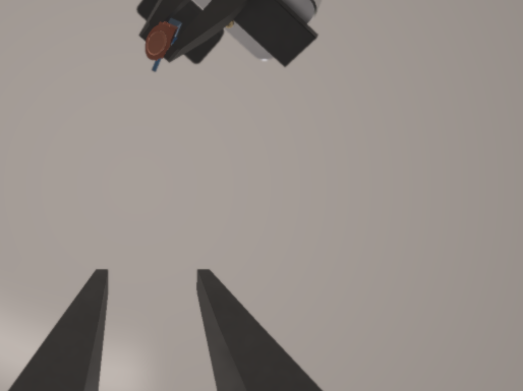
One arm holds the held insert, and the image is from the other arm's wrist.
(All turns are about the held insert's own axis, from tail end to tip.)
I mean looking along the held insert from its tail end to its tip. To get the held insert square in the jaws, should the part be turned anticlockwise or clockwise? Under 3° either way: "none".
Anticlockwise
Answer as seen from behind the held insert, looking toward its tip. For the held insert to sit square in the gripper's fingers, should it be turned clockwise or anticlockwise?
Anticlockwise
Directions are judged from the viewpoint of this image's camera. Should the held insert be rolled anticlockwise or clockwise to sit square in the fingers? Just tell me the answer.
Clockwise
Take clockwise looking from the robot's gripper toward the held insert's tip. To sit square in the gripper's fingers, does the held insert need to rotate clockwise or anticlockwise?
Anticlockwise
